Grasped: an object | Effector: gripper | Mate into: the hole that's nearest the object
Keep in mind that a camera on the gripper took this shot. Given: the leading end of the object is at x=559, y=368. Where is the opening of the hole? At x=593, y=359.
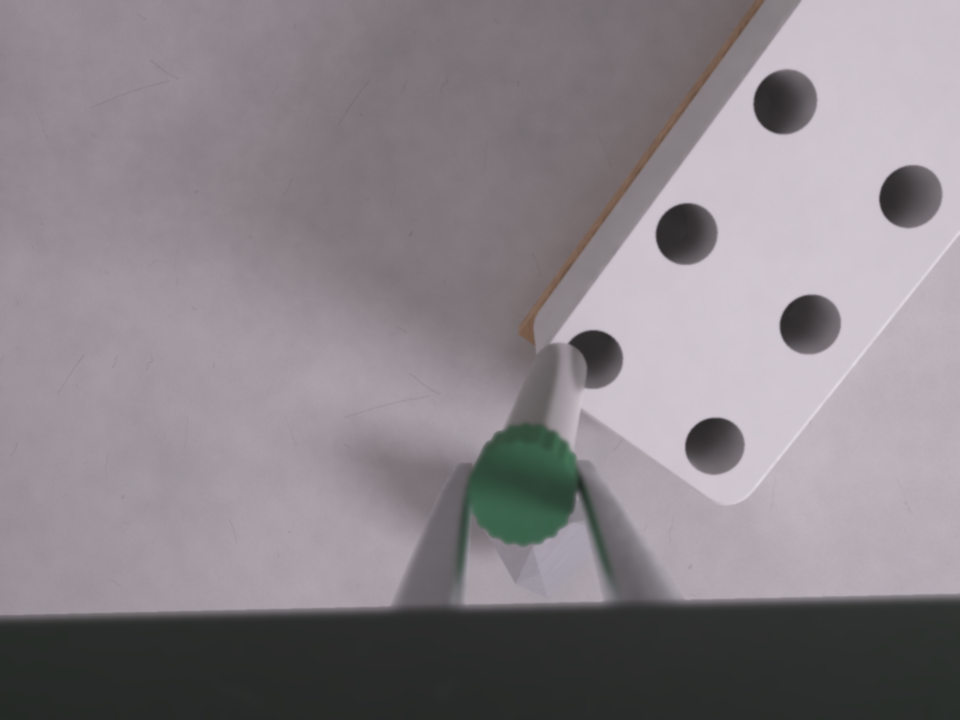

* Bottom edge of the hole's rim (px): x=592, y=389
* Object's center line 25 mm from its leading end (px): x=554, y=387
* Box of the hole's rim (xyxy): [562, 329, 623, 389]
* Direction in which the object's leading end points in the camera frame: [0.12, -0.19, 0.97]
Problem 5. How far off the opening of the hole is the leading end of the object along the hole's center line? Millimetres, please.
Unclear when looking along the axis: about 0 to 28 mm. A look from the side would help.
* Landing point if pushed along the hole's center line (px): x=558, y=364
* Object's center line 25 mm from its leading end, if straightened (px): x=564, y=388
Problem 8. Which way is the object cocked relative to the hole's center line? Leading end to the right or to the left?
Right
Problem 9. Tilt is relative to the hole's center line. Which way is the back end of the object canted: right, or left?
It's canted left.
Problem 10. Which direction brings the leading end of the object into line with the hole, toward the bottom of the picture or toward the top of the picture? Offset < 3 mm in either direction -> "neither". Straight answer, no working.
neither
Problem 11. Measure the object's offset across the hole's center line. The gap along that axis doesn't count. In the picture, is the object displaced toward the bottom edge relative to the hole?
Yes
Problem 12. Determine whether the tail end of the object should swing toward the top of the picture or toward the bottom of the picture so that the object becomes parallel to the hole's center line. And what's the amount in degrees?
0.4° down
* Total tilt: 5.8°
